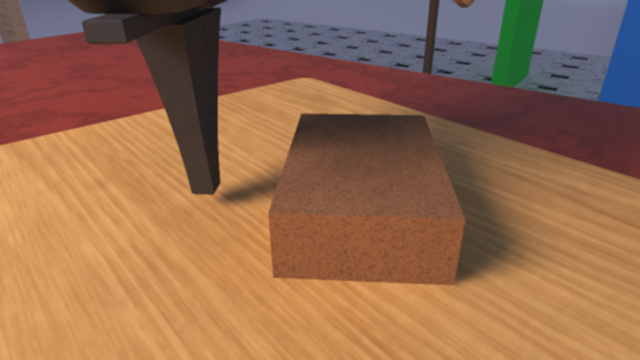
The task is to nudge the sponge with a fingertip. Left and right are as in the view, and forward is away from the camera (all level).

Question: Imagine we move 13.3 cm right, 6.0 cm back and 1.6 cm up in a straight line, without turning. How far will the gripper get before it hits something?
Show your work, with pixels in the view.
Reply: Path of the gripper's tip: (206, 190) to (571, 234)
Height above the table: 0.7 cm to 2.3 cm
After 3.6 cm, a finger hits the sponge at (284, 163).
Answer: About 3.6 cm
